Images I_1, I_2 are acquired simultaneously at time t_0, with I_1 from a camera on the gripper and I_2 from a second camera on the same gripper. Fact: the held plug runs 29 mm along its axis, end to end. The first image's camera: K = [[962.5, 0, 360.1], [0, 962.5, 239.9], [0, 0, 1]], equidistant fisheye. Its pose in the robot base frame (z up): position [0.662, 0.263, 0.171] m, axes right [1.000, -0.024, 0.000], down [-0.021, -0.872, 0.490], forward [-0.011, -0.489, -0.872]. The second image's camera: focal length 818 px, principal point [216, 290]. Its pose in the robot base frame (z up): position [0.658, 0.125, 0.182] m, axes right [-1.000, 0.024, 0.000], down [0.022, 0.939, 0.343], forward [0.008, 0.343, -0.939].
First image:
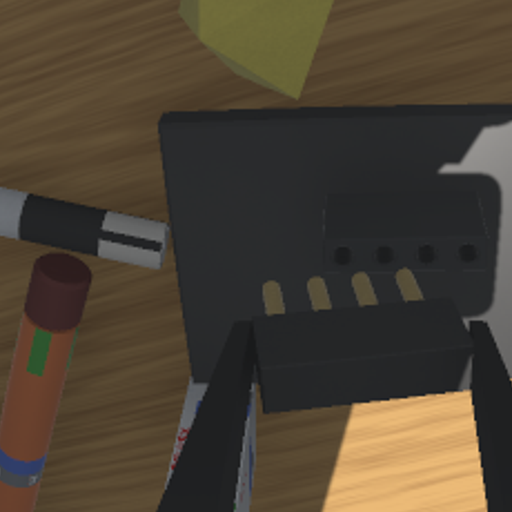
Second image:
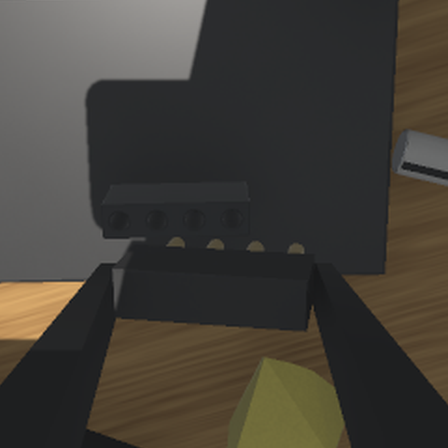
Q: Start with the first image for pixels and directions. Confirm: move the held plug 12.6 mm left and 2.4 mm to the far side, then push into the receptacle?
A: Not yet. That move goes the wrong way. Swing the held plug's tail end 10 deg left, pivoting on its leading end. Move the held plug 12.6 mm right and 2.4 mm to the far side. Then slide it straight in.
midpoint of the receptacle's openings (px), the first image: [405, 255]
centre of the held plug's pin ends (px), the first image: [338, 282]
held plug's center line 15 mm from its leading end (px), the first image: [352, 328]
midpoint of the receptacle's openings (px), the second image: [175, 220]
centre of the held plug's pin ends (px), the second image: [236, 247]
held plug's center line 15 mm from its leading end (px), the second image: [223, 272]
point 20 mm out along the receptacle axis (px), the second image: [170, 248]
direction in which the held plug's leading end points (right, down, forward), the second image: [0.18, -0.35, 0.92]
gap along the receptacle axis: 12.9 mm
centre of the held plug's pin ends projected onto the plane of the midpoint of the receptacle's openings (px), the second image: [234, 230]
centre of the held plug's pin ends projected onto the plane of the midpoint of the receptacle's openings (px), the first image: [339, 246]
